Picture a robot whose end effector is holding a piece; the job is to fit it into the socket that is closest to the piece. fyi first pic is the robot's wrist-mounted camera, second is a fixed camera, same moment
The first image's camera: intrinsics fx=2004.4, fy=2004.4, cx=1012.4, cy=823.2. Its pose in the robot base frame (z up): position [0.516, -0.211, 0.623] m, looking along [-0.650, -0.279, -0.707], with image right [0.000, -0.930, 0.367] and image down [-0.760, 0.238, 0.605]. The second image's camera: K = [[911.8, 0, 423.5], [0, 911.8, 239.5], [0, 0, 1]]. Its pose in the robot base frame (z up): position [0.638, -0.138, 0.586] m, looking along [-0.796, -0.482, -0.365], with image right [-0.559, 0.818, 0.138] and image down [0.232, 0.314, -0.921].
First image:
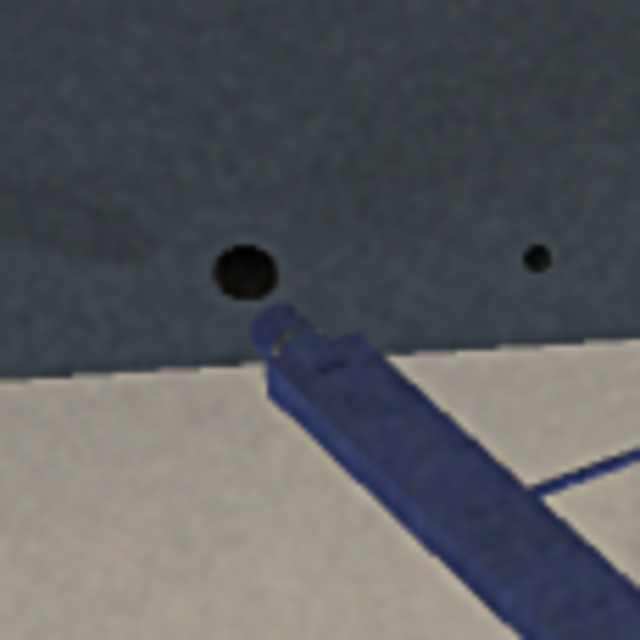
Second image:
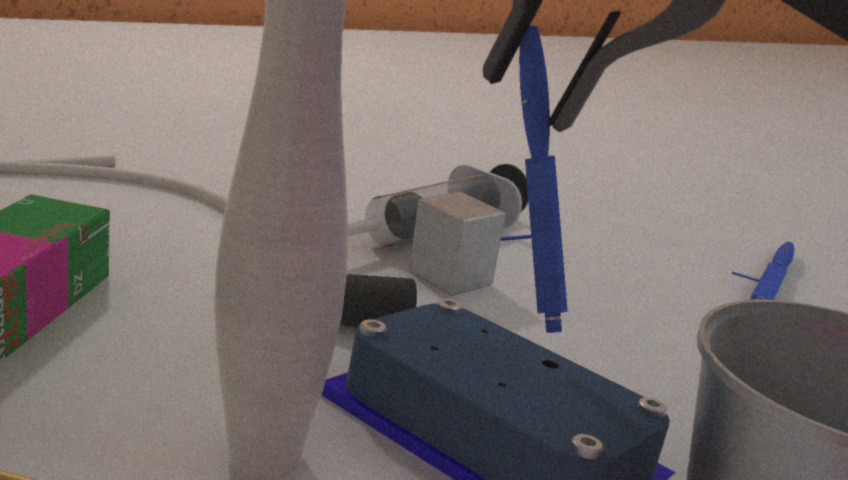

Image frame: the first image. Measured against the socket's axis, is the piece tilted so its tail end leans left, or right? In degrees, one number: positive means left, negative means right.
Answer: -23

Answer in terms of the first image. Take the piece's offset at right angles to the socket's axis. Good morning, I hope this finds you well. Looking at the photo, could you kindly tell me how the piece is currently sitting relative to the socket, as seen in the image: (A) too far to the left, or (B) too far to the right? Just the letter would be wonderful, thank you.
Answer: B

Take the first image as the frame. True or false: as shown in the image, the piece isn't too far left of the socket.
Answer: True

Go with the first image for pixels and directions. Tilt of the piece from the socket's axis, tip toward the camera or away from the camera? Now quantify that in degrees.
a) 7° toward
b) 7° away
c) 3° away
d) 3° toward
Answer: a
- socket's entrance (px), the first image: [246, 273]
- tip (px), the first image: [274, 328]
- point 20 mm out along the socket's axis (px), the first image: [280, 428]
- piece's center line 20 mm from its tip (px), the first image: [447, 489]
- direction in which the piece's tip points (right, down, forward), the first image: [-0.69, -0.60, 0.41]
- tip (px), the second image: [554, 331]
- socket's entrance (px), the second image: [550, 364]
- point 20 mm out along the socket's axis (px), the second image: [570, 287]
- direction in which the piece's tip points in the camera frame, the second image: [0.08, 1.00, -0.01]
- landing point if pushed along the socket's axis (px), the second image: [546, 362]
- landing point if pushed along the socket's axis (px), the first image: [260, 268]

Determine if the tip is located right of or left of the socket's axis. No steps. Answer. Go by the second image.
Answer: left
